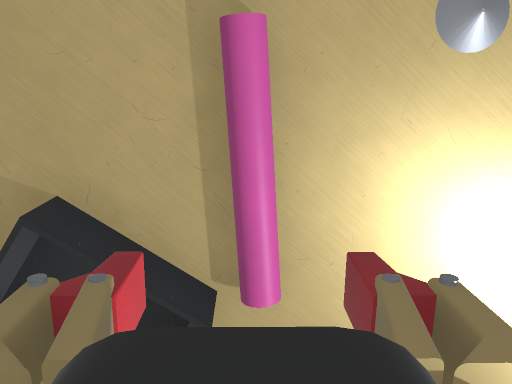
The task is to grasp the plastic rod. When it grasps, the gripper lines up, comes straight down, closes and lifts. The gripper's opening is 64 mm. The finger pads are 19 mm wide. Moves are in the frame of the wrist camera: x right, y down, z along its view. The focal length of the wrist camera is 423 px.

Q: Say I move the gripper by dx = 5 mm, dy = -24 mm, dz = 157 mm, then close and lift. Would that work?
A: Yes
